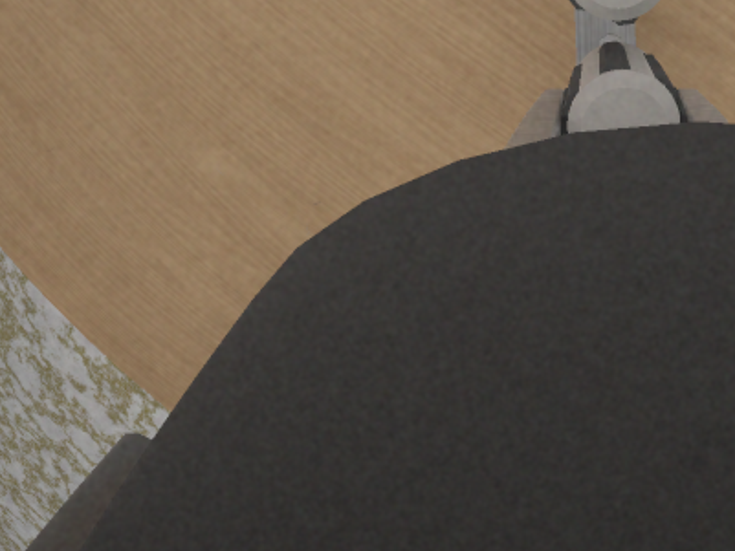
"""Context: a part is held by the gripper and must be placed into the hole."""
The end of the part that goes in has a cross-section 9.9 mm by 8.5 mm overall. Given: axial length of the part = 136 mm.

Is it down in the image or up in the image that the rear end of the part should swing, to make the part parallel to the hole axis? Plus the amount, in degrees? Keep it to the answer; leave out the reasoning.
0°

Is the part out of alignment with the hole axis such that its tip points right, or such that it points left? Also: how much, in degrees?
0°
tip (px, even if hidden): (610,44)
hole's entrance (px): (610,44)
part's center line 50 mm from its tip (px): (613,63)
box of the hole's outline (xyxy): [600, 33, 621, 55]

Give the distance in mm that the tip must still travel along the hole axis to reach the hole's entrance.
Can't tell exactly from nearly end-on: roughly 0 to 17 mm. A side view would help.
